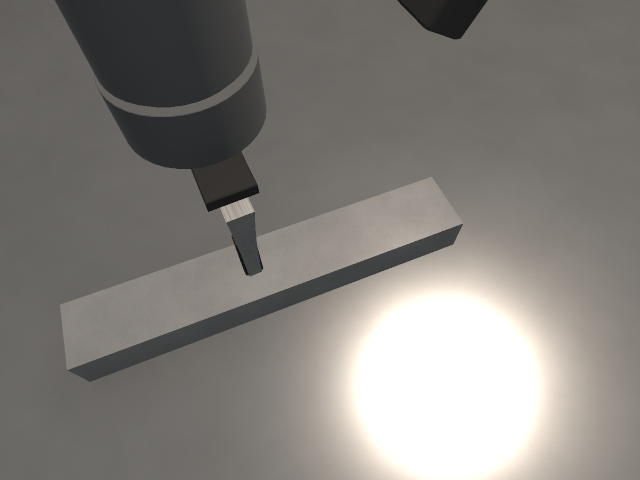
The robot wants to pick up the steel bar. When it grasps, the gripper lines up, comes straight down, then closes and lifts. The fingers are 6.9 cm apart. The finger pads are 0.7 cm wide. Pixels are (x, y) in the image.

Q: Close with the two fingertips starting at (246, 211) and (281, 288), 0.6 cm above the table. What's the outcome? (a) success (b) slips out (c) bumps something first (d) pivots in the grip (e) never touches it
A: c
